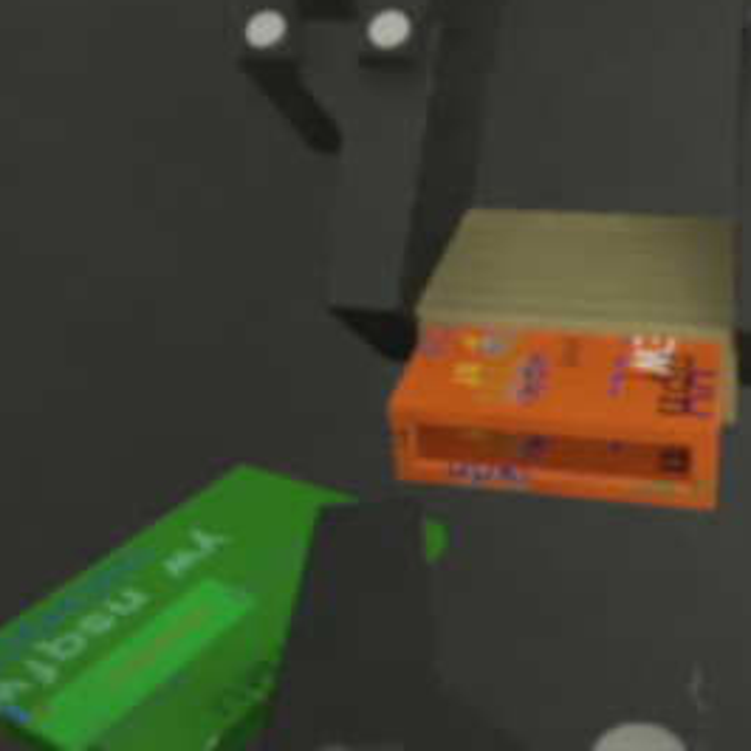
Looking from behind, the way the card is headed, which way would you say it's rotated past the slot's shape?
Counterclockwise.
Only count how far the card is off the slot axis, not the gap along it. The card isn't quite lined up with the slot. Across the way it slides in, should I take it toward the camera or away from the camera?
toward
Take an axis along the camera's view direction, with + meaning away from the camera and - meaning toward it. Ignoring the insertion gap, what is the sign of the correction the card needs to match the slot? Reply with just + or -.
-
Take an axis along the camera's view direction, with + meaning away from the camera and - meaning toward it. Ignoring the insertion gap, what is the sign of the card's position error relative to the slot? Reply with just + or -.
+
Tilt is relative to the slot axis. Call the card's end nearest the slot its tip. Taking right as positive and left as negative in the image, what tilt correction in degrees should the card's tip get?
-20°
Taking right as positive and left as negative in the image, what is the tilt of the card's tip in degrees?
20°
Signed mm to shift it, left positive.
-16.5 mm
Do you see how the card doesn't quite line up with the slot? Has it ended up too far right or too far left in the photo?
It's ended up too far left.
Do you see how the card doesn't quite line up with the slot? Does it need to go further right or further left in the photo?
It needs to go further right.
